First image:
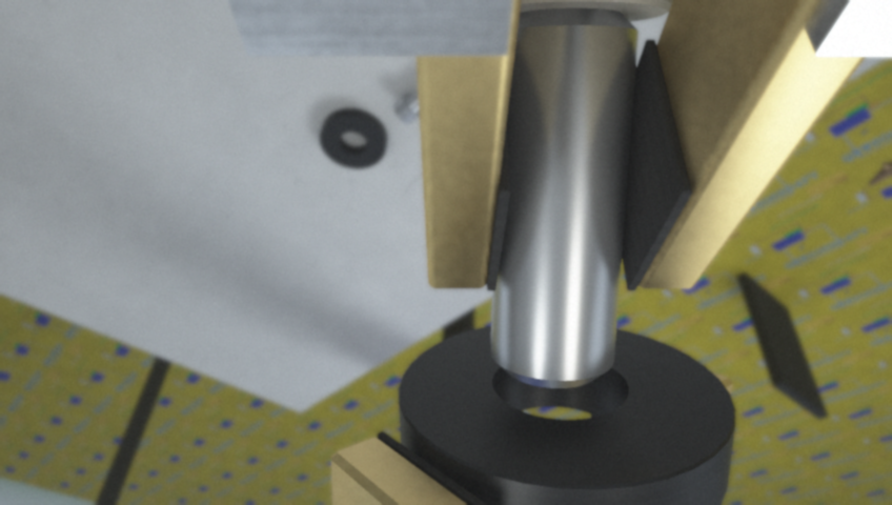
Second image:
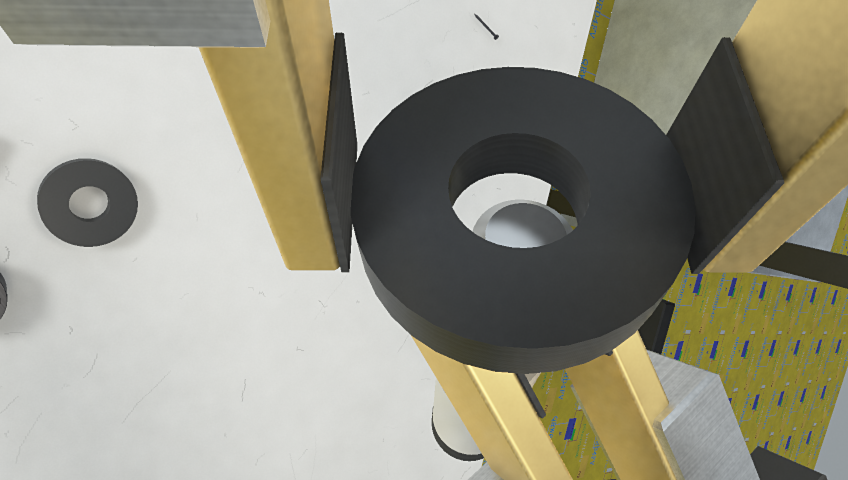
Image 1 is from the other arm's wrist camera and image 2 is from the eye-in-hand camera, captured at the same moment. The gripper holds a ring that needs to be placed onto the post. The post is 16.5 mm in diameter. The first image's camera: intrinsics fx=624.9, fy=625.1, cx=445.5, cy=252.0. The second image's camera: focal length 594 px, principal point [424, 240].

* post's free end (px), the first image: [550, 367]
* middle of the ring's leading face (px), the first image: [559, 382]
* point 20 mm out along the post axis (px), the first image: [544, 496]
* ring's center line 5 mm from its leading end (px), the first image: [558, 414]
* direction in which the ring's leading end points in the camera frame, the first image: [-0.03, -0.96, -0.29]
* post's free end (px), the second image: [526, 237]
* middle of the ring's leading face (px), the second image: [512, 224]
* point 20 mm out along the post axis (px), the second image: [552, 154]
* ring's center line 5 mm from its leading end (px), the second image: [515, 205]
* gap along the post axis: 3.1 mm
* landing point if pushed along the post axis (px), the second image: [510, 235]
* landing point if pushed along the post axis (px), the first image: [560, 362]

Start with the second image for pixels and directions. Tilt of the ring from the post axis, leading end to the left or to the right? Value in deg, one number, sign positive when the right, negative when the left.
3

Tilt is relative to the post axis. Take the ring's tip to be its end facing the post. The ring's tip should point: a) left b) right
a

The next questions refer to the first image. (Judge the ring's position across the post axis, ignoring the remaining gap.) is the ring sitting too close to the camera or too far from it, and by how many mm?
too far from the camera, 2.1 mm

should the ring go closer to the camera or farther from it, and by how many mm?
closer to the camera, 2.1 mm

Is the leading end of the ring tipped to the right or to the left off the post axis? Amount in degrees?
1° left

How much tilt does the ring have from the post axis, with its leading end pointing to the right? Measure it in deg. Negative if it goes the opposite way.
-1
